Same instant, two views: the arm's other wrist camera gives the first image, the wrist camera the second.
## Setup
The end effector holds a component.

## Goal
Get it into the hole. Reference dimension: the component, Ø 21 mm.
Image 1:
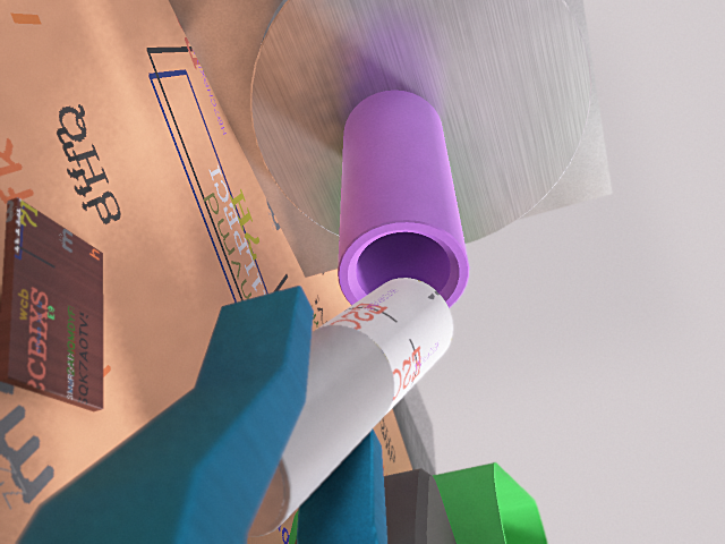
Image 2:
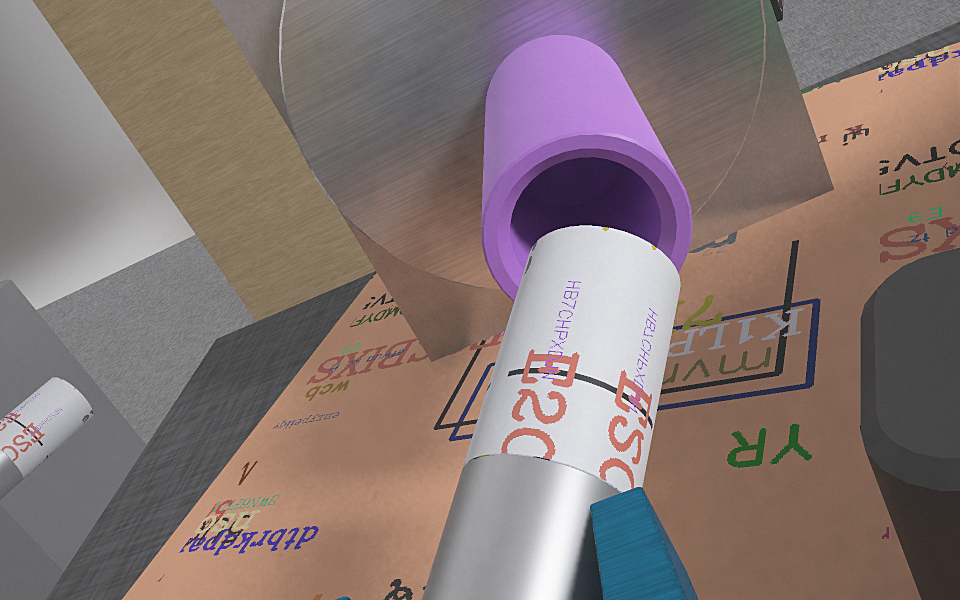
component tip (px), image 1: (410, 321)
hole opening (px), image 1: (403, 275)
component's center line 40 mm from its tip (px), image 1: (326, 391)
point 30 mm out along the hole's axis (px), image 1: (409, 362)
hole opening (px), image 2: (586, 234)
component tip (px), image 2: (603, 273)
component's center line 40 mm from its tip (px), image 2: (533, 552)
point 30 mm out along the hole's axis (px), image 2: (608, 330)
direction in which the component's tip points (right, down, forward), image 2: [0.27, -0.80, 0.53]
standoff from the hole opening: 16 mm
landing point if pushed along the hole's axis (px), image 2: (592, 229)
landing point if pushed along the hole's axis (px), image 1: (406, 278)
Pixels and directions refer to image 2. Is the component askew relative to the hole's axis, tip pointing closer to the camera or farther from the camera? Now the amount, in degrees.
closer, 25°
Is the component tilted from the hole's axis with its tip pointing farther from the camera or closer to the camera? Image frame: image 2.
closer
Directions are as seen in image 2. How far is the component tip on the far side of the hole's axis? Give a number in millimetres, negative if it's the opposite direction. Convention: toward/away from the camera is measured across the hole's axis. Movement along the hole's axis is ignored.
-1
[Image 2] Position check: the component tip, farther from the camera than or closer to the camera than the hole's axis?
closer
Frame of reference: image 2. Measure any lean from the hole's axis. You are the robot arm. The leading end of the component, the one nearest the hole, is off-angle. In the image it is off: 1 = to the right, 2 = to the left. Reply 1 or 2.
1
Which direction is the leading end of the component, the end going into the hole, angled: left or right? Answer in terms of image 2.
right
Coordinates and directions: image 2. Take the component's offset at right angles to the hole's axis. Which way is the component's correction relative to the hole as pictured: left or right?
Left
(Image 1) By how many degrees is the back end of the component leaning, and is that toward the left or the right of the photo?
24°, toward the left.
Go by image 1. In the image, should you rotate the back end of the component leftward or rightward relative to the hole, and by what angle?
Rightward, 24°
